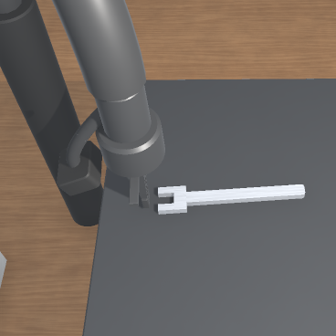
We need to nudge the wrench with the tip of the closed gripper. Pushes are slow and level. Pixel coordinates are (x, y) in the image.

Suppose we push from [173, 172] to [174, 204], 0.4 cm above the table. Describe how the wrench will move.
It slides, and turns counterclockwise by about 15° (seen from above).
